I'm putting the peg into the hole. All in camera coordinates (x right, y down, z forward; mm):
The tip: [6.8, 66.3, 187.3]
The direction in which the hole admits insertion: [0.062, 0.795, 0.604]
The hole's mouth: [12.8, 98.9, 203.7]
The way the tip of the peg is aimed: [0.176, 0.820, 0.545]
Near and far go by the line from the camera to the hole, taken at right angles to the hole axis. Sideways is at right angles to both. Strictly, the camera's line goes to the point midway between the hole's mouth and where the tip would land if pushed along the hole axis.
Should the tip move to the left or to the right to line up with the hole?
right

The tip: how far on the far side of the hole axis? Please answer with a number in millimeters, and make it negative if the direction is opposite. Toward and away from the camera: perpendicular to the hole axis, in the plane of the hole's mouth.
+6.7

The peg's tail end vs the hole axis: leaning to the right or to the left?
left

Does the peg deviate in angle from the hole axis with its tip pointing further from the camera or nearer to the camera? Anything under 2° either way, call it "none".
nearer
